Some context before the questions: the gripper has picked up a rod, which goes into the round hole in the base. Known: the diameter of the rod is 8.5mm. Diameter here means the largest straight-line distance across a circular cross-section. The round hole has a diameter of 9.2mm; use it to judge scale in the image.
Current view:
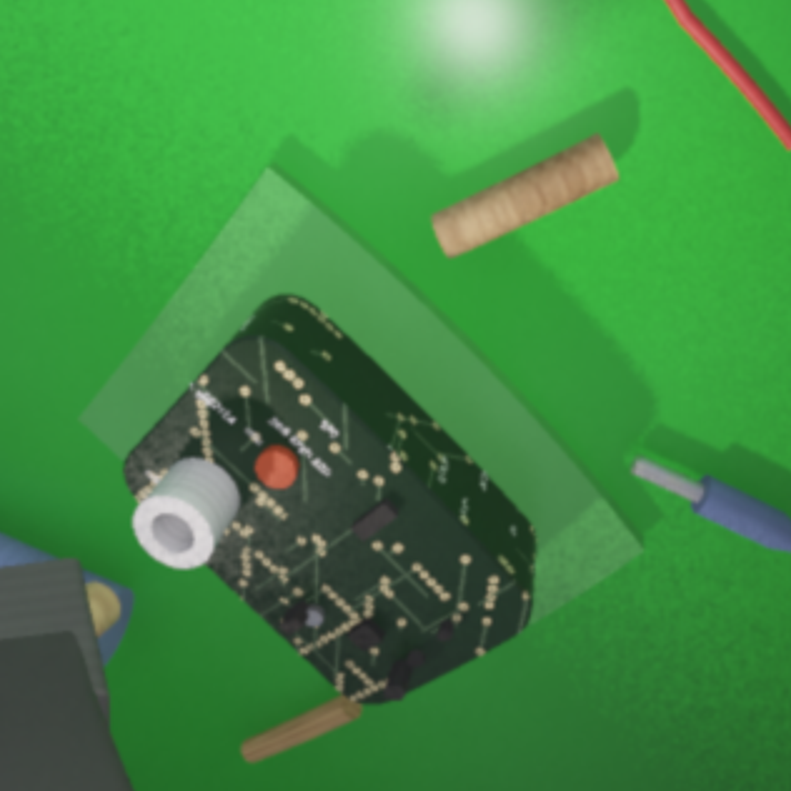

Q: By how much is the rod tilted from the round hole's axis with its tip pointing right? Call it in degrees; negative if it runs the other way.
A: 7
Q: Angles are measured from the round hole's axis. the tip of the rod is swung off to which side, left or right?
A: right
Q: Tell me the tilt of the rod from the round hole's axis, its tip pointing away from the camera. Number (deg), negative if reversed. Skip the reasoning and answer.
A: 10
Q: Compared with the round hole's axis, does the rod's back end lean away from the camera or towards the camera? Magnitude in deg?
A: towards, 10 deg
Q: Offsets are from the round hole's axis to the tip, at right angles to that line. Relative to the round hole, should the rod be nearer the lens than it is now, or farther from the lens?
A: Nearer
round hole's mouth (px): [172, 533]
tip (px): [99, 604]
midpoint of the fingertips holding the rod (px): [29, 638]
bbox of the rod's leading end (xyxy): [78, 582, 120, 625]
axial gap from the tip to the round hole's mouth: 21.4 mm
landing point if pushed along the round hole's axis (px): [155, 533]
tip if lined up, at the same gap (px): [116, 605]
